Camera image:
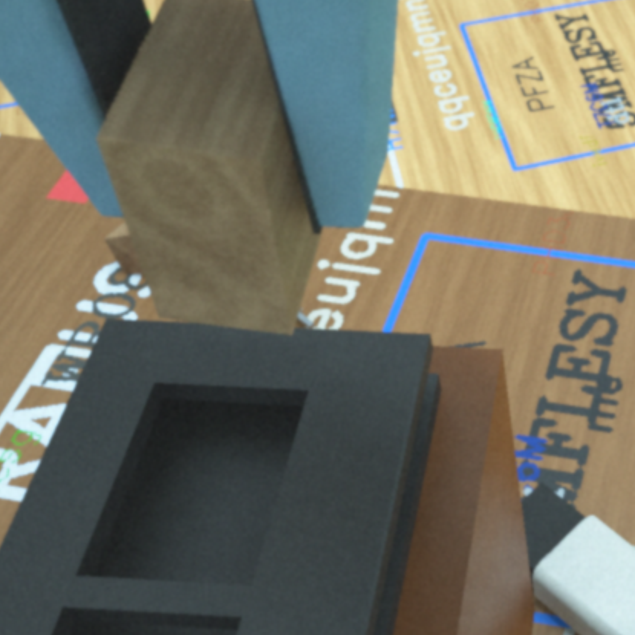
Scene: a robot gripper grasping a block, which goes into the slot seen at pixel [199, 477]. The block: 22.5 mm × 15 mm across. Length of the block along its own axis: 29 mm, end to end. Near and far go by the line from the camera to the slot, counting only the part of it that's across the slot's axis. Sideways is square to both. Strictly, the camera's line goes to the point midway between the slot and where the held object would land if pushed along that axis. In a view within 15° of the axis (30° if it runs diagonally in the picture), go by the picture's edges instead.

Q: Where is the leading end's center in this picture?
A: (251, 251)
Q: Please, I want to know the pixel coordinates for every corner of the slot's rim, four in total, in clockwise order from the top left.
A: (154, 382), (308, 390), (251, 585), (75, 575)
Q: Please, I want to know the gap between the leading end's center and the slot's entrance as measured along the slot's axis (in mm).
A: 27.6
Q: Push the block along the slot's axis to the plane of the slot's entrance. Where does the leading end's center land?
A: (301, 386)
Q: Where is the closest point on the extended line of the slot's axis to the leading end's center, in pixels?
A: (127, 348)
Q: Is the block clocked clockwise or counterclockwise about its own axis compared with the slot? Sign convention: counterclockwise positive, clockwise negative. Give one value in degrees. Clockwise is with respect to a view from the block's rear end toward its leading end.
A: 0
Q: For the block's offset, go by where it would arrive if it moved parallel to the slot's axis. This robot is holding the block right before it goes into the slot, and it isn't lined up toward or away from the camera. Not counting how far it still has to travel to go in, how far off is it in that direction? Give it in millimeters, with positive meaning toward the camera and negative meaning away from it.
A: -7.2 mm
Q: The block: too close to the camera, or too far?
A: Too far
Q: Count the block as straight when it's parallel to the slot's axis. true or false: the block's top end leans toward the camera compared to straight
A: true
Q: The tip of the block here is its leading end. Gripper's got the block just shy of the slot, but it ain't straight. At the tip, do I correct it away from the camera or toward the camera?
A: Toward
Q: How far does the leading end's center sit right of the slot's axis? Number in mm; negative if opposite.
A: 16.7
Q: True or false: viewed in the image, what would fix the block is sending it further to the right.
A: False
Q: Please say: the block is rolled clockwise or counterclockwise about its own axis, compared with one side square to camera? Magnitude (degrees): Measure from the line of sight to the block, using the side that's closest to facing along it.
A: 23° clockwise
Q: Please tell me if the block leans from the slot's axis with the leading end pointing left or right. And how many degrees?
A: 5° left
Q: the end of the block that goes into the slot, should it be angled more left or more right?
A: right
